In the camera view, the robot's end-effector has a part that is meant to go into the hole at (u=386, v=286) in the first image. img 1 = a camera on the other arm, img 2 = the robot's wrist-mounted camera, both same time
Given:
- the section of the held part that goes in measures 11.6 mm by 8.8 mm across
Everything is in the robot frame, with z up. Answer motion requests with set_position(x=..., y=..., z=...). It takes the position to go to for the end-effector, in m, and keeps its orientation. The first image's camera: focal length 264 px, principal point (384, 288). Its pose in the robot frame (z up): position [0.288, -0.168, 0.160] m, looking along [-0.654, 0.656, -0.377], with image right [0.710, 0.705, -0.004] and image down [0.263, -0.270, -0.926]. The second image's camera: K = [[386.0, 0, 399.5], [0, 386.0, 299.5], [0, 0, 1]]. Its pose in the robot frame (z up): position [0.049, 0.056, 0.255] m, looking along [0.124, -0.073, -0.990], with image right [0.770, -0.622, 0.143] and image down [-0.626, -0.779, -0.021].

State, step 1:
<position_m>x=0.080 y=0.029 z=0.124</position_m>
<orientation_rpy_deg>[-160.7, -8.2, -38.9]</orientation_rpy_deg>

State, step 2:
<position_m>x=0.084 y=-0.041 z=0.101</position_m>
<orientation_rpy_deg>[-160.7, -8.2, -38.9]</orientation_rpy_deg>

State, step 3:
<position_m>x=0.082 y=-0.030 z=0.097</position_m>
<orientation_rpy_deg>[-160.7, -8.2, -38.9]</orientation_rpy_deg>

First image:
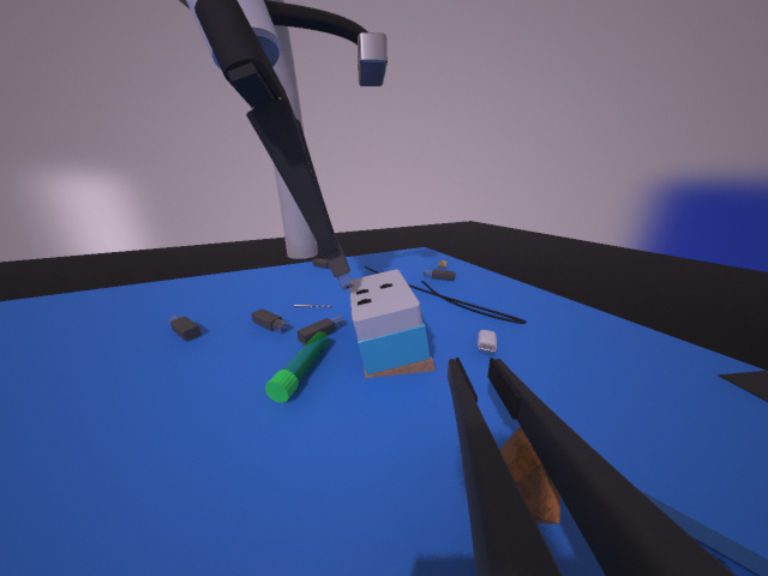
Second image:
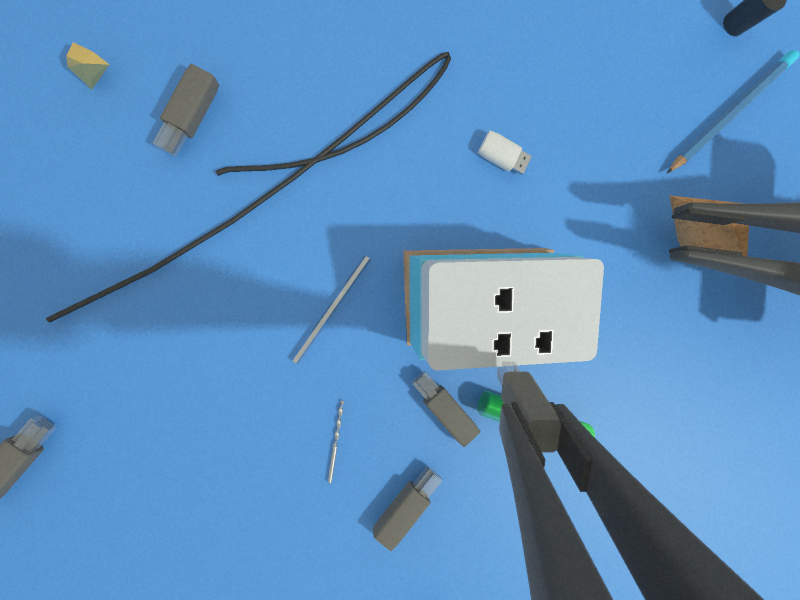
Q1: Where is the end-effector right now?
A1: x=0.082 y=-0.030 z=0.097

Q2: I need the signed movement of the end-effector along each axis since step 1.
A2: x=0.002 y=-0.059 z=-0.027
